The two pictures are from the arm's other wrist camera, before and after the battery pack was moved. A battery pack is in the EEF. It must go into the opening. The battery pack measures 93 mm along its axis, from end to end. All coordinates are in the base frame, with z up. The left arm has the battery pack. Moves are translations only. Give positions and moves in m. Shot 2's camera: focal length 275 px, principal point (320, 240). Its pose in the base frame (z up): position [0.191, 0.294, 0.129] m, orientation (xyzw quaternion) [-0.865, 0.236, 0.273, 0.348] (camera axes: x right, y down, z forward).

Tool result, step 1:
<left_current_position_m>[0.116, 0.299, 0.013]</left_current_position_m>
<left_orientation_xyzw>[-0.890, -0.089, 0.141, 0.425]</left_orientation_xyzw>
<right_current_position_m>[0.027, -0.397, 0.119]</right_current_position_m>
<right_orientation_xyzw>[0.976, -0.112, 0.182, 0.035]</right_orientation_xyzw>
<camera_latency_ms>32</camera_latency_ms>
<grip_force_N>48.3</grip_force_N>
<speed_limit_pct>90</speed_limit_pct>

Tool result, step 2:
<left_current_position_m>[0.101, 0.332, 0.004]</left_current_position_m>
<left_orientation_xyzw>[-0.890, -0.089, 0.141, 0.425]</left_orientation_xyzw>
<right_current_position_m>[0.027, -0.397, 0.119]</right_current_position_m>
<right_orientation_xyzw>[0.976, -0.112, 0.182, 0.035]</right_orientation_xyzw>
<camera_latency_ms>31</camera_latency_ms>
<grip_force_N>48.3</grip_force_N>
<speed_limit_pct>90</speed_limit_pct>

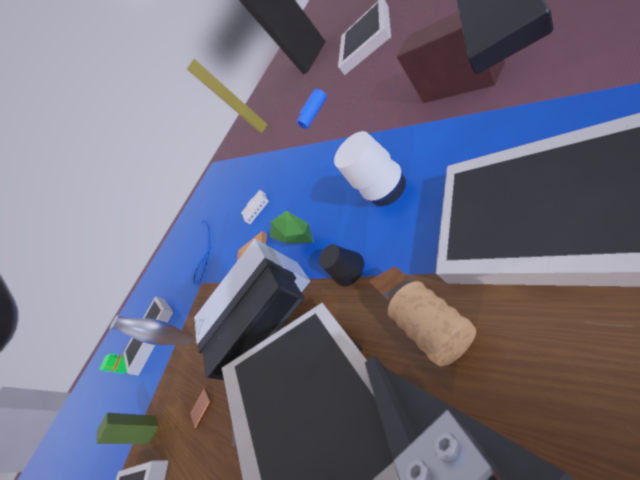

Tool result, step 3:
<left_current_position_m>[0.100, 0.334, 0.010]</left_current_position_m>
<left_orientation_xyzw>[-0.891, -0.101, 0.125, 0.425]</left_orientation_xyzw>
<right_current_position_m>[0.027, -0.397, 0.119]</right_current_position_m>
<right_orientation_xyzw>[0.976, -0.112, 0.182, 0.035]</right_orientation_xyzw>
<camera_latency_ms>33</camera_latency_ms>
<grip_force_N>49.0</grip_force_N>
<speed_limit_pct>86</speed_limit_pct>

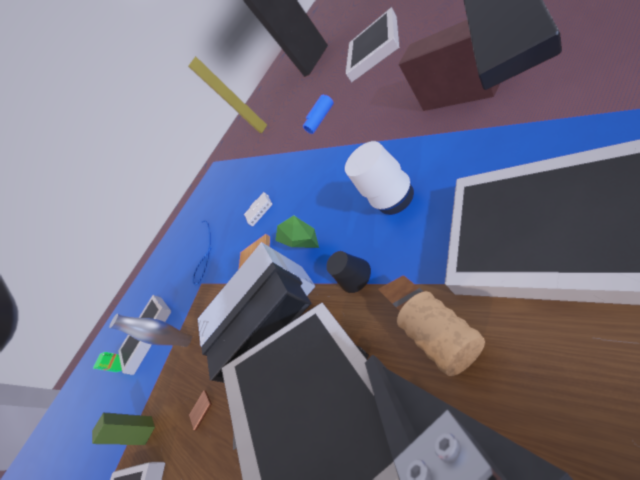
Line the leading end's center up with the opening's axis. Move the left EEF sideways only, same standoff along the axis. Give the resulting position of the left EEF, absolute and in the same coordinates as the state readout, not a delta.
[0.087, 0.330, 0.007]
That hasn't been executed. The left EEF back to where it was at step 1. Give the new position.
[0.116, 0.299, 0.013]
